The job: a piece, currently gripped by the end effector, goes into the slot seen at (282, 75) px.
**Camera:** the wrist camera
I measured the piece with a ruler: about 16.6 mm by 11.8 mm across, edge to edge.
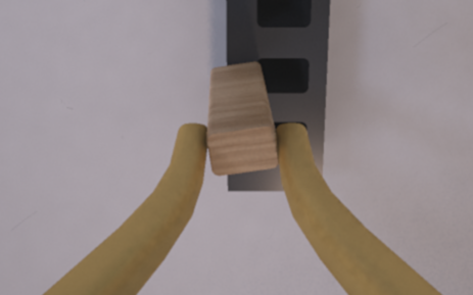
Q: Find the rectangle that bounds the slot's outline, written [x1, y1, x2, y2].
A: [256, 57, 309, 93]
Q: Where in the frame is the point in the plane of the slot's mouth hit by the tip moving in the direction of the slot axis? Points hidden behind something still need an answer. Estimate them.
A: [237, 79]
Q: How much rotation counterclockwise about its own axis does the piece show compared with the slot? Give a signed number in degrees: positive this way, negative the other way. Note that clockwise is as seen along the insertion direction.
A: +8
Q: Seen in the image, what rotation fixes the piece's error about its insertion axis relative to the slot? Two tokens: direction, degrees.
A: clockwise 8
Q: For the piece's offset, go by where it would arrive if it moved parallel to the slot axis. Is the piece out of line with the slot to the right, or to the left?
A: left
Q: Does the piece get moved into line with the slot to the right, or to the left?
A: right
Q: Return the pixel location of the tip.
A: [237, 81]
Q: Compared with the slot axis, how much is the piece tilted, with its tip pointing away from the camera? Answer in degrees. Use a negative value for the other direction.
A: +2
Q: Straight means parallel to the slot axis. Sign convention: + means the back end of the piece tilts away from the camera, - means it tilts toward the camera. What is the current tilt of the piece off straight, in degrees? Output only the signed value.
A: -2
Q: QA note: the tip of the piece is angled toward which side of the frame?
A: Left
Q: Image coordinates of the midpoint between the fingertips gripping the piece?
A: [242, 134]
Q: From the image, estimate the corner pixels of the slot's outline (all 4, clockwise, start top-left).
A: [256, 57], [309, 57], [308, 93], [256, 93]
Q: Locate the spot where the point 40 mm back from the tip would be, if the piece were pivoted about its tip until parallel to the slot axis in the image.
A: [235, 144]
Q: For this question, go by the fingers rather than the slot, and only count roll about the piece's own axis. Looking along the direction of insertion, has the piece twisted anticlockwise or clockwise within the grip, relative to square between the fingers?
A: anticlockwise
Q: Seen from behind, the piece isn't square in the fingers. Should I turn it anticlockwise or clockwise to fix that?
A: clockwise
